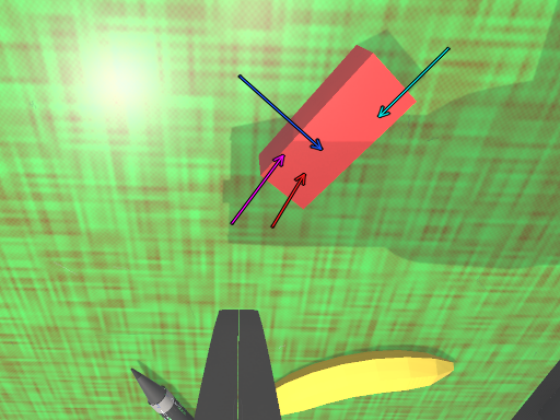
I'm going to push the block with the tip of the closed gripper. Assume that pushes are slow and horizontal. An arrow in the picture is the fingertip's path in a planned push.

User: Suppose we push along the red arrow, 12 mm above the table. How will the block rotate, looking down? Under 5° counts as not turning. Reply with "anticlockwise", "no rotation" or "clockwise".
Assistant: no rotation
